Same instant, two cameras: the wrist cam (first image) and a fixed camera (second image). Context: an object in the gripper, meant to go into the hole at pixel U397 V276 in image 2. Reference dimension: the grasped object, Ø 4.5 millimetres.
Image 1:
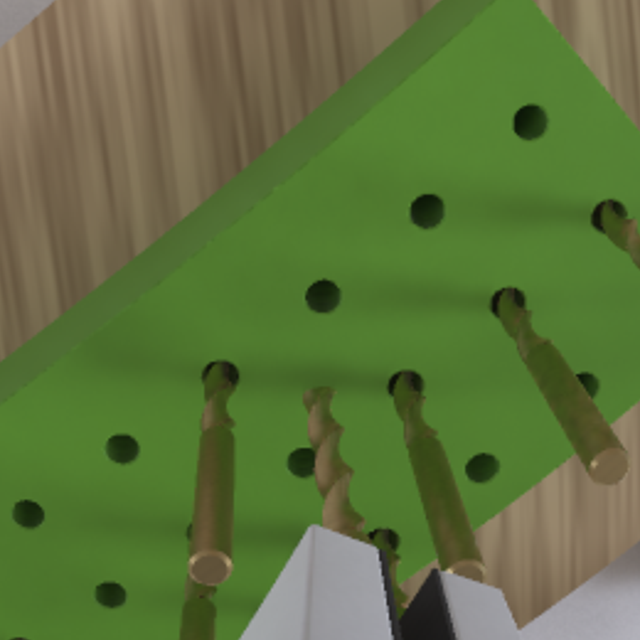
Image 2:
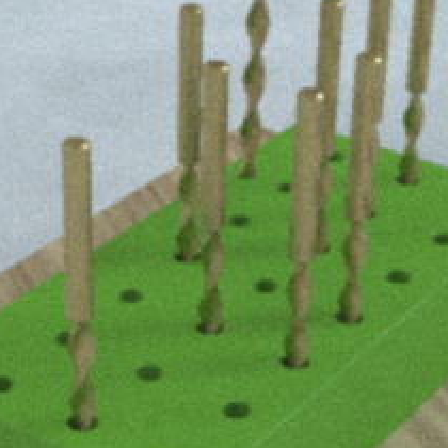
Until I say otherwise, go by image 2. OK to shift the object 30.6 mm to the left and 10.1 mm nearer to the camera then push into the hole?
Not yet. That move goes the wrong way. Move the object 30.6 mm to the right and 10.1 mm nearer to the camera. Then slide it straight in.
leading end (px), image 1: x=319, y=393
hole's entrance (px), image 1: x=482, y=468
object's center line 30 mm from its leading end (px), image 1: x=340, y=505
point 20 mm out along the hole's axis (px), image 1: x=508, y=534
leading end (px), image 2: x=247, y=177
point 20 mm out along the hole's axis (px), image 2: x=406, y=185
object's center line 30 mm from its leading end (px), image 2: x=256, y=35
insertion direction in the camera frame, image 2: [0.00, 0.86, 0.51]
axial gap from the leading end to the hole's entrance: 14.5 mm
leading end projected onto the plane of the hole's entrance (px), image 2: x=244, y=240
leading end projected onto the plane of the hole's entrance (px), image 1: x=313, y=353
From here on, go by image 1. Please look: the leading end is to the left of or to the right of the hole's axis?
left
